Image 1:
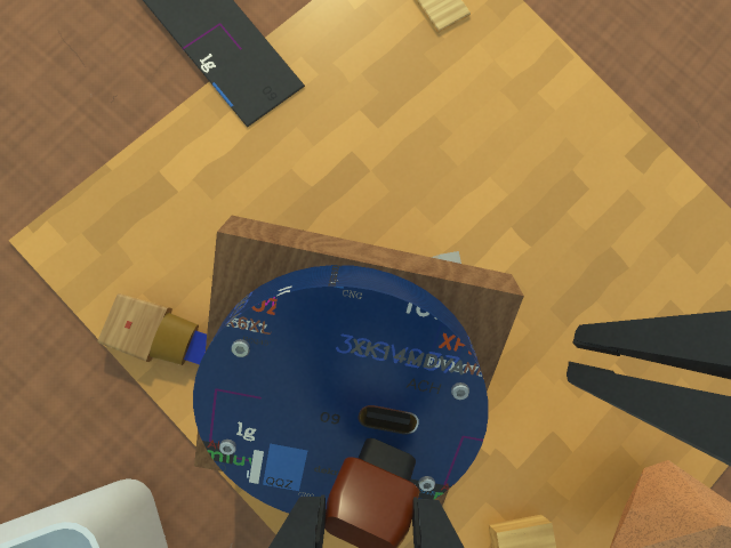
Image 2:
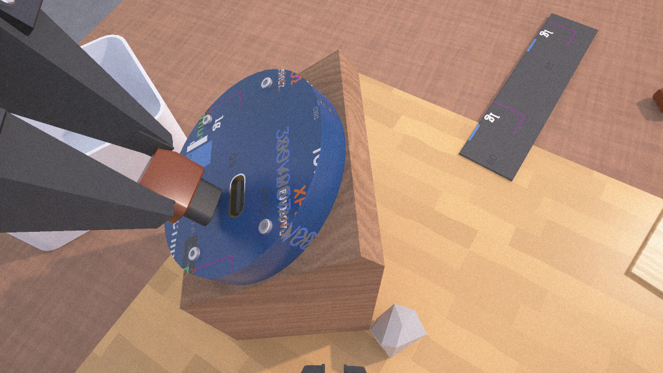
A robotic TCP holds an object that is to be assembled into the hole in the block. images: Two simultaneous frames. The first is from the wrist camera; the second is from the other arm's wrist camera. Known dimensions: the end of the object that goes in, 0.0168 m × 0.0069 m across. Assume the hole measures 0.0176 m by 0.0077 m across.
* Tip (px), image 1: (390, 452)
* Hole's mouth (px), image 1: (388, 419)
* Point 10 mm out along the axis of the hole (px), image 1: (388, 443)
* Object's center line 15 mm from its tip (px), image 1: (374, 494)
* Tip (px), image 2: (213, 207)
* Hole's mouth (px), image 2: (236, 195)
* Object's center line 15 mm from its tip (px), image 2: (178, 189)
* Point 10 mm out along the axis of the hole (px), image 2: (216, 186)
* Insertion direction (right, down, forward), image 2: [0.58, 0.35, 0.73]
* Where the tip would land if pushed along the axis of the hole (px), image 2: (219, 209)
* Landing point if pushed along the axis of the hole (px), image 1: (389, 445)
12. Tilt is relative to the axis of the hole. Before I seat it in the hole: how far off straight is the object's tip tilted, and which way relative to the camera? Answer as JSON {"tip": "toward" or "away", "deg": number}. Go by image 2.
{"tip": "toward", "deg": 20}
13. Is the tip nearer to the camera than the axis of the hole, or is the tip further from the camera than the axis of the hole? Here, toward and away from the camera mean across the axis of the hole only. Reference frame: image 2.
Further
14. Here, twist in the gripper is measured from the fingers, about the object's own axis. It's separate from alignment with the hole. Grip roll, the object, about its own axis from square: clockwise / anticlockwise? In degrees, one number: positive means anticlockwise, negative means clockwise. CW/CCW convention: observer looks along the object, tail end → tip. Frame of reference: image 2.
-12
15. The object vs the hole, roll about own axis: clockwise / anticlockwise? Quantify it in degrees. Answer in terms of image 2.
Clockwise, 2°
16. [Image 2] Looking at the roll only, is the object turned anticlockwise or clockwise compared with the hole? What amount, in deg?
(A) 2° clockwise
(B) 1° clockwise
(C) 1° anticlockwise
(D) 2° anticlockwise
A
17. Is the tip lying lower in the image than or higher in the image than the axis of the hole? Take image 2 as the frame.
Lower
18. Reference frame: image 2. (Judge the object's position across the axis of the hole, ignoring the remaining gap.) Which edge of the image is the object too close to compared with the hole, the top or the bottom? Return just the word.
bottom
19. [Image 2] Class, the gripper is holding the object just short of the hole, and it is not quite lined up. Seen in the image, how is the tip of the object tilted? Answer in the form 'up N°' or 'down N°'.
down 5°
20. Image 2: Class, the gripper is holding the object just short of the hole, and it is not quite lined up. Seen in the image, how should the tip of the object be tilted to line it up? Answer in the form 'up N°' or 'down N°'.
up 5°
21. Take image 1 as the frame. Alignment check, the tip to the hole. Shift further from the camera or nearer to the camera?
Nearer
